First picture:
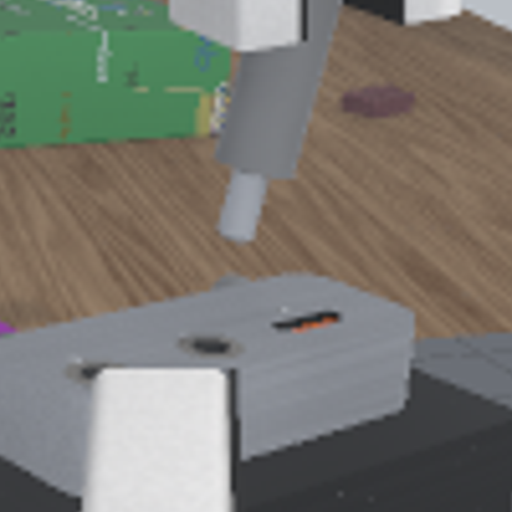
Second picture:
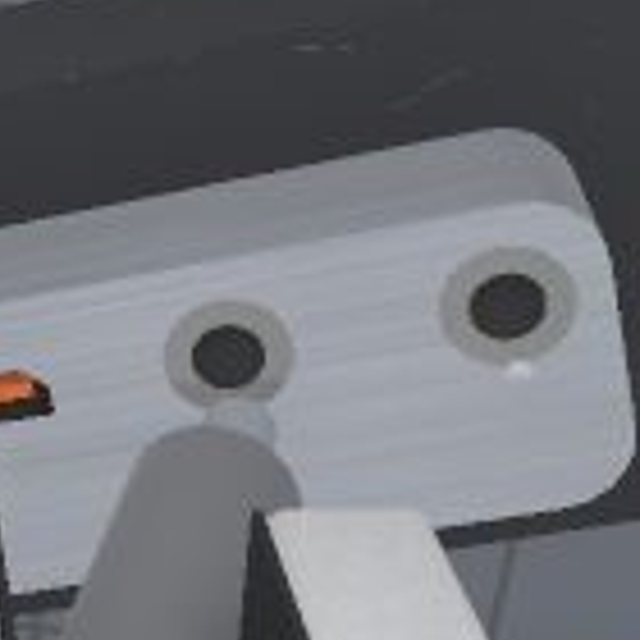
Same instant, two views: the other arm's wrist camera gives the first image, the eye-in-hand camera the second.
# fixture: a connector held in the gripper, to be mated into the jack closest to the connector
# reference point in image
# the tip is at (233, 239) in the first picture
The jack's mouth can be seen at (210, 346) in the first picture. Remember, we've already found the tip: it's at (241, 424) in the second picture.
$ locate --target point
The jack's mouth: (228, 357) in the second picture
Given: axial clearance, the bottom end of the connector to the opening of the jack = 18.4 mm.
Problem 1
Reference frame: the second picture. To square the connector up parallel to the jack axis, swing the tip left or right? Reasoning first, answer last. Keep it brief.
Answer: Tip at (241, 424)
20 mm back along its center line: (188, 569)
If it were straight, that would be at (254, 571)
The difference has a component of 65.4 px left
At about 15.32 px/mm, that's 65.4 / 15.32 = 4.3 mm
Its rear end leans asin(4.3 / 20) = 12° that way, so its tip points right
So: Left
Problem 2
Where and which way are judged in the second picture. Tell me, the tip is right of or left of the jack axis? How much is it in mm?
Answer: 0.6 mm right
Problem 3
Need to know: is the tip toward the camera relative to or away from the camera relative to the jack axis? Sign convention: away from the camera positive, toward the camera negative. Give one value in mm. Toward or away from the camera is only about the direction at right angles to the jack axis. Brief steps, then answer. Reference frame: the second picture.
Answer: The second picture: tip at (241, 424), jack at (228, 357)
The first picture: tip at (233, 239), jack at (210, 346)
Let g be the gap along the axis, d the offset away from the second picture's camera, and s the offset to the right in the second picture
s ≈ 0.6 mm
In the second picture it looks 5.1 mm out along the axis: 0.47 g + 0.89 d = 5.1
In the first picture it looks 16.1 mm out along the axis: 0.94 g + 0.27 d - 0.21 s = 16.1
Solving: g = 18.4 mm, d = -4.0 mm
So: -4.0
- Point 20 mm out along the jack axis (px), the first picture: (221, 221)
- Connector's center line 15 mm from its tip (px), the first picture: (260, 142)
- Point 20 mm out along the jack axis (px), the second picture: (238, 481)
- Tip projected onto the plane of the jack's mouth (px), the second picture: (231, 314)
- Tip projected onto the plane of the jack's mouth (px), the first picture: (222, 355)
